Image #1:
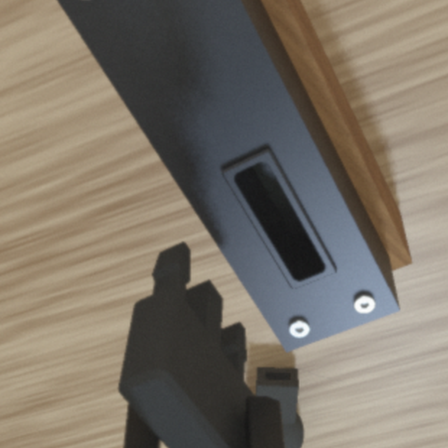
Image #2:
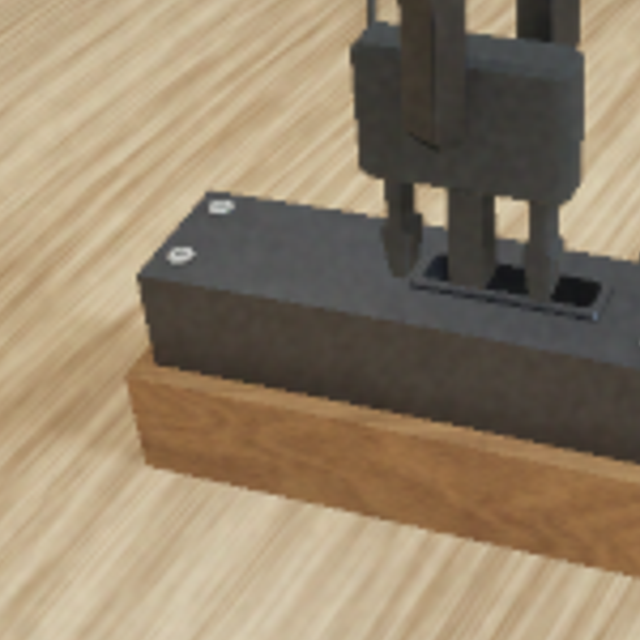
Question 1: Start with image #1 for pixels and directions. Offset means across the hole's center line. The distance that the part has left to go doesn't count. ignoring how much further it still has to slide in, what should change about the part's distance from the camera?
make it closer
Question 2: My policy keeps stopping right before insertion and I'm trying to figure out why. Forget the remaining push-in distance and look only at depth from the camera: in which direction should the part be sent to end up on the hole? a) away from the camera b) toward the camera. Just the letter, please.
b
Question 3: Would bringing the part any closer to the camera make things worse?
No
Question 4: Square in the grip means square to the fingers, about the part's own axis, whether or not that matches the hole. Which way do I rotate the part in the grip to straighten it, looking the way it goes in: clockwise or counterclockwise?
clockwise
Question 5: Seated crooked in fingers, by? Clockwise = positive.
-31°
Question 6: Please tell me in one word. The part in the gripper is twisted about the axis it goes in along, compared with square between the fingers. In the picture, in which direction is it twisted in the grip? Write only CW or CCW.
CCW
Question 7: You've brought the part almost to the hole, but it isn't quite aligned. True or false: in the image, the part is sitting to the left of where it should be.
True
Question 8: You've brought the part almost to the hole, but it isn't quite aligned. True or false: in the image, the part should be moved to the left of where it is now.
False
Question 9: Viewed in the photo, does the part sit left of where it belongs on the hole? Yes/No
Yes
